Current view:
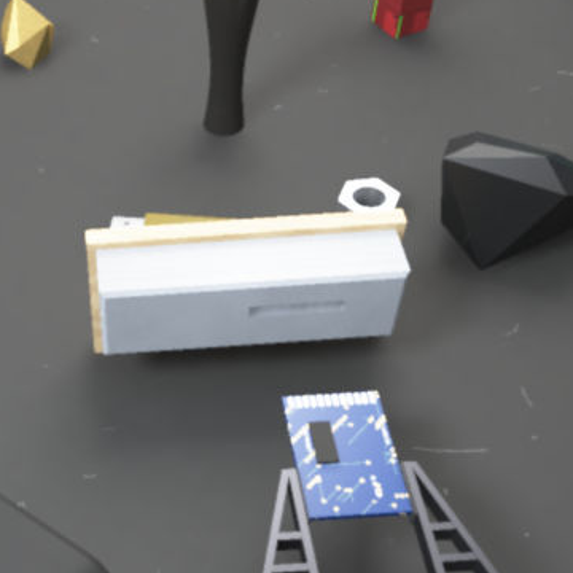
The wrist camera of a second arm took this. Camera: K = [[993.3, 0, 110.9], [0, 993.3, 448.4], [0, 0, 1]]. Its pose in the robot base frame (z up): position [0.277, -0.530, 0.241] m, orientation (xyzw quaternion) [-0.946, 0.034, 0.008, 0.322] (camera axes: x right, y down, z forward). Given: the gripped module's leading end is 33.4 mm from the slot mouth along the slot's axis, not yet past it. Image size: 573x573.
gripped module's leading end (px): (329, 395)
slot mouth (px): (296, 308)
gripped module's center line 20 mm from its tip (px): (344, 454)
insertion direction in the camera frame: [-0.06, -0.79, 0.61]
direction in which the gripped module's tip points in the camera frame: [-0.06, -0.79, 0.61]
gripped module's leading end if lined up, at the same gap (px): (317, 395)
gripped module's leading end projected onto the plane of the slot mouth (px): (307, 309)
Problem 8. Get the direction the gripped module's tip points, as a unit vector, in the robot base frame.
[0.00, 1.00, 0.00]
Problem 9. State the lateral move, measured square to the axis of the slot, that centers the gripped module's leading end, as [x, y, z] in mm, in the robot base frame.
[-3.2, 0.0, 0.7]
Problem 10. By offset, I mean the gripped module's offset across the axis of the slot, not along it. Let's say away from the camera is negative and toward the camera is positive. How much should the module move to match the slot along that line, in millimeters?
+1.5 mm
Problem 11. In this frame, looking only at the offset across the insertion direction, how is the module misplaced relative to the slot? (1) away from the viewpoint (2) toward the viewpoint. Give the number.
1
